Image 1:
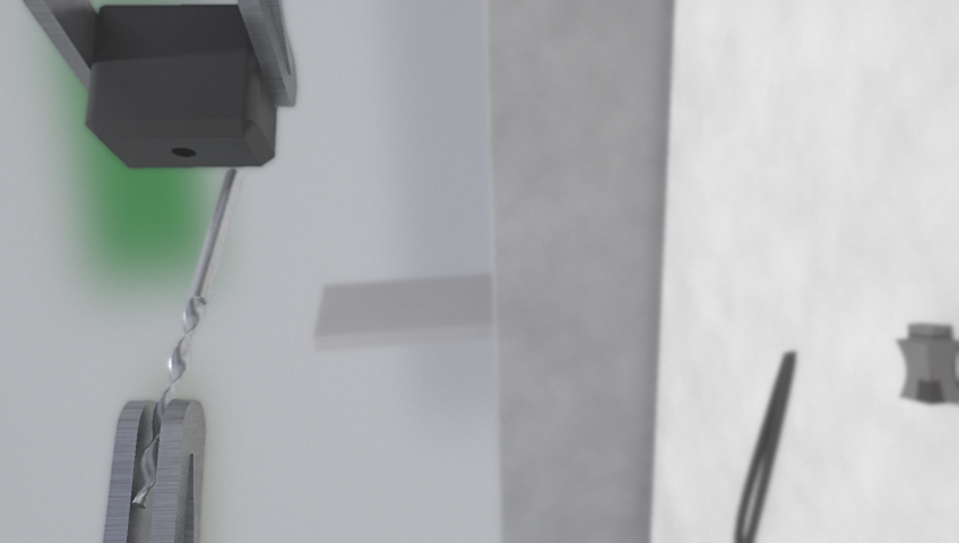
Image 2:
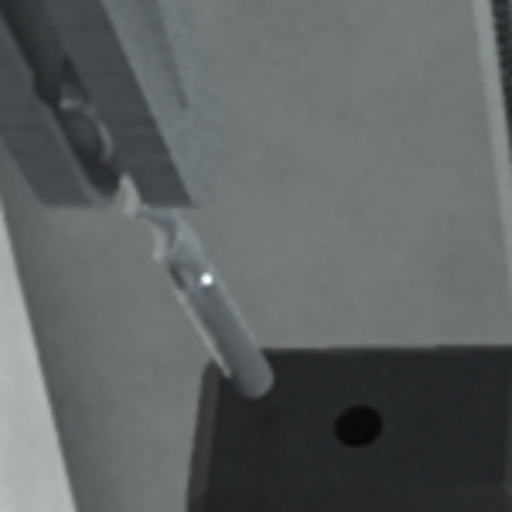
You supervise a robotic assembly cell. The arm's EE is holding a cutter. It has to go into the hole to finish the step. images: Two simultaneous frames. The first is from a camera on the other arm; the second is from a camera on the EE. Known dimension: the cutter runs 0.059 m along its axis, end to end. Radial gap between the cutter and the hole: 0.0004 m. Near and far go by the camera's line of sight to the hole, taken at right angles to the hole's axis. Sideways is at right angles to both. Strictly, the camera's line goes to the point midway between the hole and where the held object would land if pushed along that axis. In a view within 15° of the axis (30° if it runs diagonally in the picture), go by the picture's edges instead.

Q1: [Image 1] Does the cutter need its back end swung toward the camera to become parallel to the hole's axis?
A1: No
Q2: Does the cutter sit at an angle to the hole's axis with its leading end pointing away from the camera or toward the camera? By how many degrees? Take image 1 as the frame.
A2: Away, 14 deg
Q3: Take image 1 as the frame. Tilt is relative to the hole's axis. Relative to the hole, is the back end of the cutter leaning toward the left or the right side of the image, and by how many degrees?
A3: Toward the left side, 10 degrees
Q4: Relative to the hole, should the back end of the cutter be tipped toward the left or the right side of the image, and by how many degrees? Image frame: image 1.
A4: Toward the right side, 10 degrees
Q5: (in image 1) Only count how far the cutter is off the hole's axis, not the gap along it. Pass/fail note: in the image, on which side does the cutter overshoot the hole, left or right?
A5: Right
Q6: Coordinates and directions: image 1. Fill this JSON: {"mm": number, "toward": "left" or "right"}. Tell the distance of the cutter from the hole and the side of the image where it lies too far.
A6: {"mm": 9, "toward": "right"}
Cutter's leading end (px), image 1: (235, 173)
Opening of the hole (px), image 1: (183, 152)
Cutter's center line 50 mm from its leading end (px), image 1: (156, 443)
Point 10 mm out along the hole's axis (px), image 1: (179, 205)
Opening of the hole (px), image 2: (358, 426)
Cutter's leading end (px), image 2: (252, 379)
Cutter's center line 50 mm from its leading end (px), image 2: (110, 135)
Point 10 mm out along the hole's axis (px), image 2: (331, 358)
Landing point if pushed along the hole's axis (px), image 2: (261, 398)
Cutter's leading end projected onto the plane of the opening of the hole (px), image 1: (236, 158)
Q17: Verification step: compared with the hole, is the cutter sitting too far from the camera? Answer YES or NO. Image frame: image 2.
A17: YES
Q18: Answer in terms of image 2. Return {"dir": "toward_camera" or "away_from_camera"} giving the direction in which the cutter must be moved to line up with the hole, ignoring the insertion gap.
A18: {"dir": "toward_camera"}
